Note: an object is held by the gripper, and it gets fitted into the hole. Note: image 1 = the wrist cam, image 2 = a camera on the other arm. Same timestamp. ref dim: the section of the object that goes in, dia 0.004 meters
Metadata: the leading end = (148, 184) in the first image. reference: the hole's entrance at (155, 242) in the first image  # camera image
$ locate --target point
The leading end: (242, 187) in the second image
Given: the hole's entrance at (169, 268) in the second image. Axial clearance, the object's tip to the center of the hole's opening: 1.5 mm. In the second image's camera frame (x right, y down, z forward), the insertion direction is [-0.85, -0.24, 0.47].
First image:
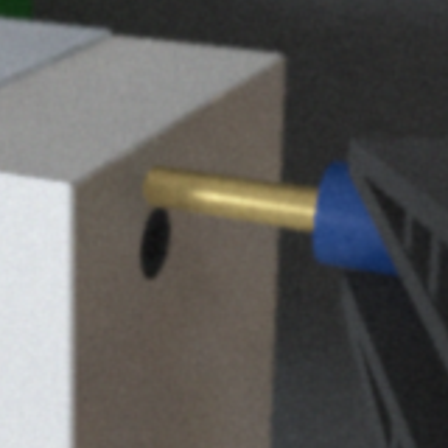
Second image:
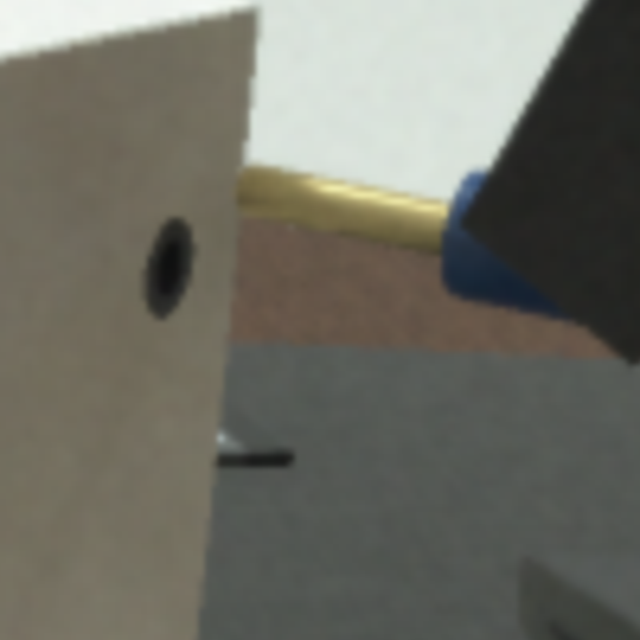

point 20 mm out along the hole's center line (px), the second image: (422, 323)
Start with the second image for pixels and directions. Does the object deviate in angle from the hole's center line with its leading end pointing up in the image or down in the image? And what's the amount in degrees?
0°
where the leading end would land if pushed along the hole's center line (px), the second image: (224, 184)
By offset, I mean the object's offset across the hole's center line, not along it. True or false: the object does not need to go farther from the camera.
True
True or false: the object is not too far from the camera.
False
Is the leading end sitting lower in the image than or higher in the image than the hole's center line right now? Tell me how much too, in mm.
higher, 7 mm
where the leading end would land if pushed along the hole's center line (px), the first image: (134, 182)
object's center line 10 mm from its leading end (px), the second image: (365, 212)
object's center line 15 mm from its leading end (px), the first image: (298, 207)
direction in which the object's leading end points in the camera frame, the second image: [-0.85, -0.24, 0.47]
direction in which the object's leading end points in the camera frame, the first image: [-0.89, -0.13, 0.44]
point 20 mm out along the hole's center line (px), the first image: (348, 275)
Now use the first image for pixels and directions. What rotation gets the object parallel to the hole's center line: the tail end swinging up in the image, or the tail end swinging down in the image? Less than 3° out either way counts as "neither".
neither
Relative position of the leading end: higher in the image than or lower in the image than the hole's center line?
higher
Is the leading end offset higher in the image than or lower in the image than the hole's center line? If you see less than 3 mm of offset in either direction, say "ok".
higher
